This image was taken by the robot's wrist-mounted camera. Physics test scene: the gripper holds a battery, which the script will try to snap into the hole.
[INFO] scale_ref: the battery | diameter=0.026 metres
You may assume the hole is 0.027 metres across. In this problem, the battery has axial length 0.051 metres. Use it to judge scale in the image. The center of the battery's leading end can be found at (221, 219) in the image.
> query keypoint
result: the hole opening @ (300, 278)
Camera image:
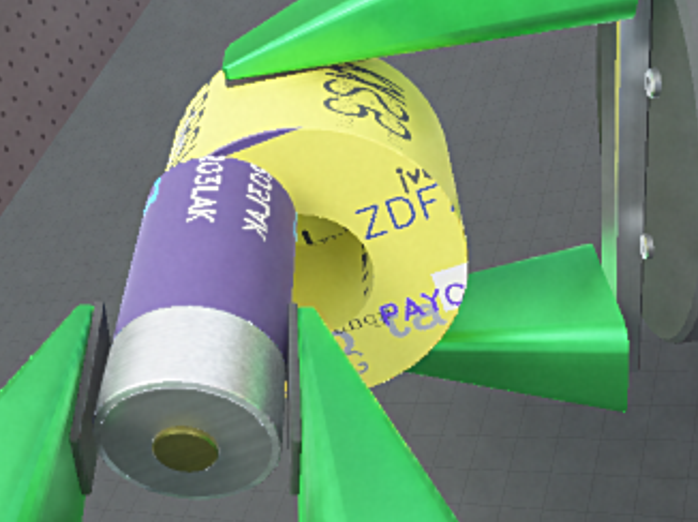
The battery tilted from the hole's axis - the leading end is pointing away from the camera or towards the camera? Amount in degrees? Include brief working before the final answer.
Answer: Leading end at (221, 219)
50 mm back along its center line: (186, 445)
If it were straight, that would be at (188, 415)
The difference has a component of 32.0 px away from the camera
At about 5.37 px/mm, that's 32.0 / 5.37 = 6.0 mm
Its back end leans asin(6.0 / 50) = 7° that way, so its leading end points towards the camera
Answer: 7° towards
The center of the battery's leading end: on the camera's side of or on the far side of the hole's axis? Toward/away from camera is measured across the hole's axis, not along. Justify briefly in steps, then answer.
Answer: Leading end at (221, 219), hole at (300, 278)
Gap along the axis ≈ 3.5 mm
Pushed straight in, it lands at (223, 209)
Its miss has a component of 60.5 px towards the camera
Scale that way ≈ 4.76 px/mm
Offset = 60.5 / 4.76 = 12.7 mm
Answer: camera's side
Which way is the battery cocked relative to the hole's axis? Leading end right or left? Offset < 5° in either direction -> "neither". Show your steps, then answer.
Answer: Leading end at (221, 219)
50 mm back along its center line: (186, 445)
If it were straight, that would be at (188, 415)
The difference has a component of 0.8 px left
At about 7.49 px/mm, that's 0.8 / 7.49 = 0.1 mm
Its back end leans asin(0.1 / 50) = 0° that way
Answer: neither
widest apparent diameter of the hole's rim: 146 px
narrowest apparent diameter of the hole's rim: 121 px
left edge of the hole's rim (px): (228, 270)
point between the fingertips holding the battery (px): (198, 330)
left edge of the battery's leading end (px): (146, 211)
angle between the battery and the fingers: 4°
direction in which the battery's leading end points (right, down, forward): [0.05, -0.75, 0.67]
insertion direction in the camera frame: [0.04, -0.66, 0.75]
